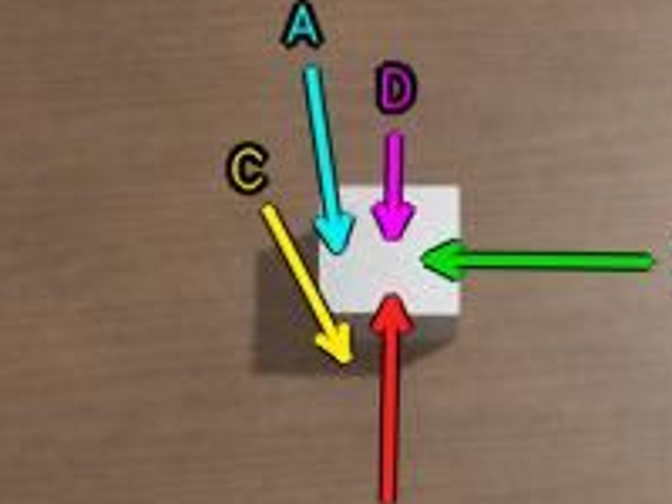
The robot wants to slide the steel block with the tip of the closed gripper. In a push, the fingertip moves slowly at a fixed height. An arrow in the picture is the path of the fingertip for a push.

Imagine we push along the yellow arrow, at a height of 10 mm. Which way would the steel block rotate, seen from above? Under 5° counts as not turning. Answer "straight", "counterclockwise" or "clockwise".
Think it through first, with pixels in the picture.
The push goes from (268, 210) to (344, 356).
In the picture, it goes mostly down.
The center of mass is at (391, 265). Projected to the push's height, it's at (392, 272).
The push's line passes left of the center of mass.
Pushing down, left of the center of mass, turns it counterclockwise.
Answer: counterclockwise
